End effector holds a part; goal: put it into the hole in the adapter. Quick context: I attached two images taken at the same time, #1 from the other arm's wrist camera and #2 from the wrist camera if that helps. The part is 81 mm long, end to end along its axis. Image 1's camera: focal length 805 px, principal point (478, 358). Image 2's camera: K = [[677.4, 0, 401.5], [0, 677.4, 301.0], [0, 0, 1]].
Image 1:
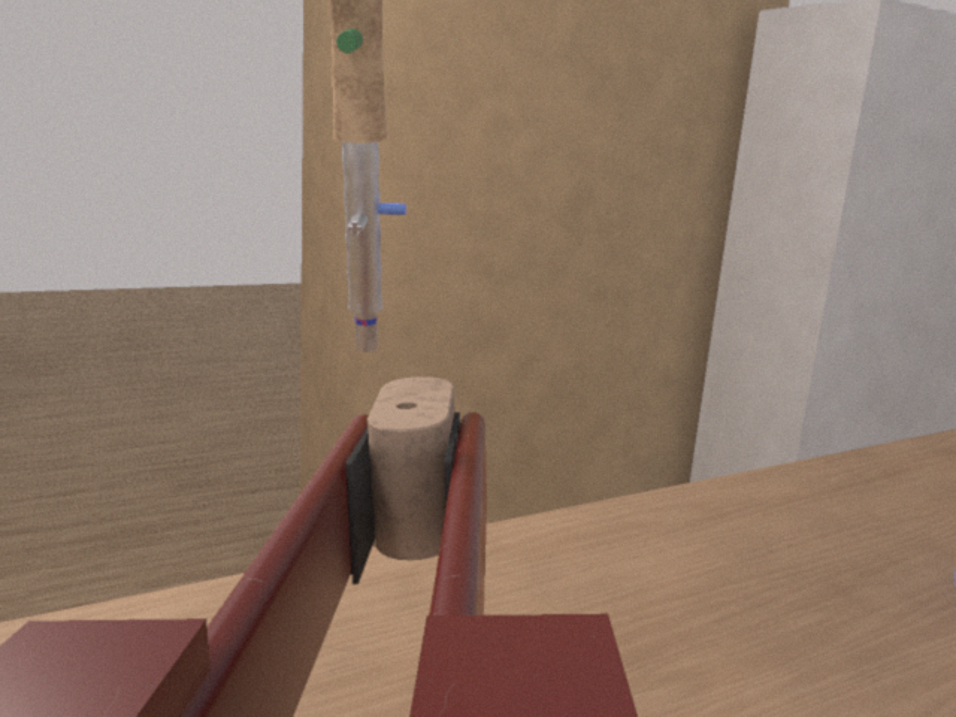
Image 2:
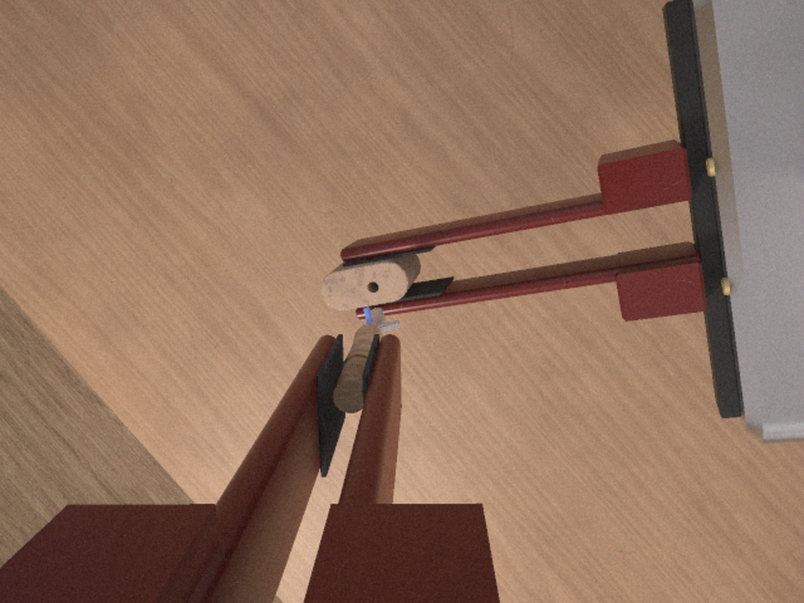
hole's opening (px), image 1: (406, 405)
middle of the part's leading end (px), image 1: (366, 347)
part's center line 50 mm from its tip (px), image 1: (356, 28)
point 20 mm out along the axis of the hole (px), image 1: (401, 293)
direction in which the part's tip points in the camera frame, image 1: [-0.03, 0.90, 0.44]
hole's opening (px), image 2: (373, 287)
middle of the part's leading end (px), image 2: (377, 312)
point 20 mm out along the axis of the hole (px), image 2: (356, 304)
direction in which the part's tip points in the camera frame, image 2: [0.03, -0.19, 0.98]
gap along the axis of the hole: 11.4 mm
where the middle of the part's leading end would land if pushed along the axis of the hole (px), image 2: (385, 302)
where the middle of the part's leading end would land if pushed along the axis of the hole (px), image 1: (370, 412)
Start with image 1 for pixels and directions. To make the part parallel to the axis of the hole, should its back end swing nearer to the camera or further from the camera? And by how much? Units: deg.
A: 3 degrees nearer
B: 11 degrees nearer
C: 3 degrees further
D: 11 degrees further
D
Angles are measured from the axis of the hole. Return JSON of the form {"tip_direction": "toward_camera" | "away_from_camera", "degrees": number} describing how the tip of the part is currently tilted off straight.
{"tip_direction": "away_from_camera", "degrees": 11}
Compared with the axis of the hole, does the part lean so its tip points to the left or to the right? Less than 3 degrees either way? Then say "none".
none
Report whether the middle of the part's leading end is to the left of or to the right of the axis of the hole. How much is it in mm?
left, 6.3 mm
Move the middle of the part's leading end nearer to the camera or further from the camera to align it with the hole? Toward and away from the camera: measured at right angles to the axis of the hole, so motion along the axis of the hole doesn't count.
further
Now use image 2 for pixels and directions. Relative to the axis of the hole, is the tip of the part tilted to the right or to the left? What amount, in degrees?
left, 10 degrees
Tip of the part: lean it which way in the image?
Right
